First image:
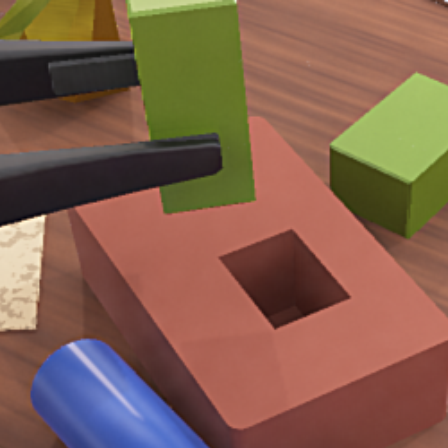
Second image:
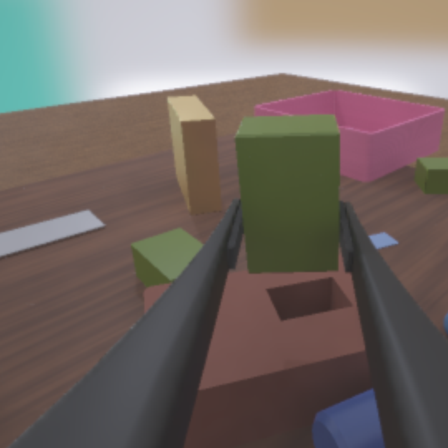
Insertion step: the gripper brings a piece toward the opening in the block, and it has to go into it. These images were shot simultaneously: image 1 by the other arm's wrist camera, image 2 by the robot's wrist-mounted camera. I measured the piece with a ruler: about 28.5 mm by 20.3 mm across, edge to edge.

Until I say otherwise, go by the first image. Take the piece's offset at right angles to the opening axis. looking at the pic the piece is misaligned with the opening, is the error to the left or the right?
to the left

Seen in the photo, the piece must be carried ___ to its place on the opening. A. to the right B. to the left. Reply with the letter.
A

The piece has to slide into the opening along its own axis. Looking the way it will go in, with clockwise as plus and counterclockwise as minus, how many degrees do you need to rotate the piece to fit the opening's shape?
-19°

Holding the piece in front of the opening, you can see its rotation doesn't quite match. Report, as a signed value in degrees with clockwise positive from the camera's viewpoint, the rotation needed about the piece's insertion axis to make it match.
-19 degrees

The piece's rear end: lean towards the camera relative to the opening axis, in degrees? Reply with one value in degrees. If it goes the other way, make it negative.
-2

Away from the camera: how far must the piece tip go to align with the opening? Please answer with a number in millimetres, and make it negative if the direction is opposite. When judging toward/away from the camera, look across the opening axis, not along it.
-4.3

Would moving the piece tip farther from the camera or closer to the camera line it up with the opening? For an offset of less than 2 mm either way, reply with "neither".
closer

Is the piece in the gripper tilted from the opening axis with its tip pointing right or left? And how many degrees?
right, 1°

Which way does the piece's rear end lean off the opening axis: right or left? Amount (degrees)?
left, 1°

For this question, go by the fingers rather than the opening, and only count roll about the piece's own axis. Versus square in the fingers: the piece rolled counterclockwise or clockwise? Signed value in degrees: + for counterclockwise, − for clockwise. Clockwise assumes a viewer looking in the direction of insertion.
0
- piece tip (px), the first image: [201, 172]
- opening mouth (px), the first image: [283, 277]
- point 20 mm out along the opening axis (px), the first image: [280, 210]
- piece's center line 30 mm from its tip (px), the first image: [184, 45]
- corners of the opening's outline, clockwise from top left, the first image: [217, 257], [292, 228], [351, 297], [274, 329]
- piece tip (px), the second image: [293, 256]
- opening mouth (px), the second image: [308, 297]
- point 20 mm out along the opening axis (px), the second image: [309, 254]
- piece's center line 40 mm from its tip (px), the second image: [288, 141]
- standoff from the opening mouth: 28.8 mm
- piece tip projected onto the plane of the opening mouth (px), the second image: [292, 324]
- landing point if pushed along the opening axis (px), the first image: [213, 270]

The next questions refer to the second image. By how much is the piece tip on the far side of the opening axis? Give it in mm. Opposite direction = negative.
-16.7

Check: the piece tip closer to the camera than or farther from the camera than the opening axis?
closer
